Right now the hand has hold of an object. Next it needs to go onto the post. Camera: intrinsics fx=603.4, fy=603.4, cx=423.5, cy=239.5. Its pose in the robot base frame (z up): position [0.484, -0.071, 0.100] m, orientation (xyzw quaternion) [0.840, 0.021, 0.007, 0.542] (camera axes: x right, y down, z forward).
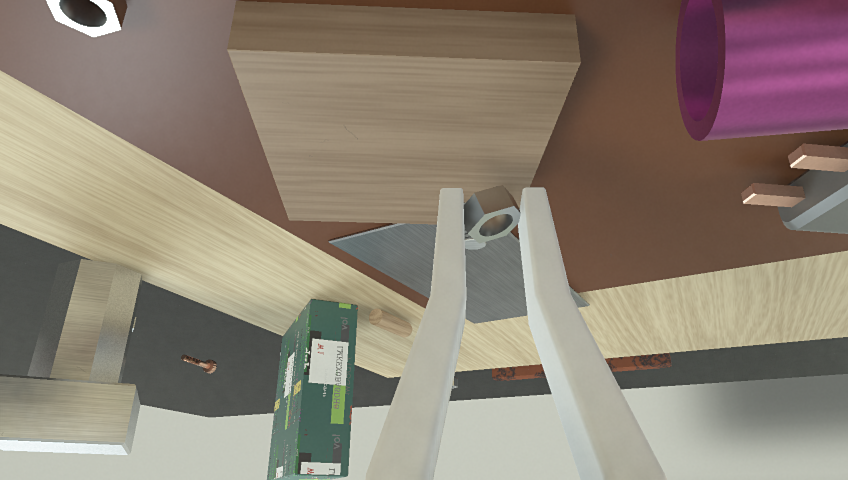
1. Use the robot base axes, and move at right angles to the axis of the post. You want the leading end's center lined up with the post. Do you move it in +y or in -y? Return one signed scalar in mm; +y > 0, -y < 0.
-33
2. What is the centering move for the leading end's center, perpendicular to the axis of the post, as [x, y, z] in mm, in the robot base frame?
[1.1, -33.3, 0.0]
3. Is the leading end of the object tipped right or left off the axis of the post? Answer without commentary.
Left
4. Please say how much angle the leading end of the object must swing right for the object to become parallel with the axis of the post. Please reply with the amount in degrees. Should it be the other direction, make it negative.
+21
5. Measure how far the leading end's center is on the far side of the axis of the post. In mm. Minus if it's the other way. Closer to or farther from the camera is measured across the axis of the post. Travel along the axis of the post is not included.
-33
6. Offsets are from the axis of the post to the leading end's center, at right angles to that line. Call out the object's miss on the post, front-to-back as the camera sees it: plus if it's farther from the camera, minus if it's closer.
-33 mm
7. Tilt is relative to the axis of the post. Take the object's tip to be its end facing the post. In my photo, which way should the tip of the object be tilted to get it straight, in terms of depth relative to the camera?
Toward the camera
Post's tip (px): (473,244)
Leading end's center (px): (485,203)
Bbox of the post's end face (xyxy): [460, 239, 486, 249]
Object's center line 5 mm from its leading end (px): (493,219)
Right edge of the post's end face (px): (486,244)
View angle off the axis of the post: 66°
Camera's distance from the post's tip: 18.1 cm
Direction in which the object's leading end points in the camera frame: [-0.34, -0.80, 0.49]
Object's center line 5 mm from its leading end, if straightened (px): (485,221)
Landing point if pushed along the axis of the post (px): (484,190)
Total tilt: 21°
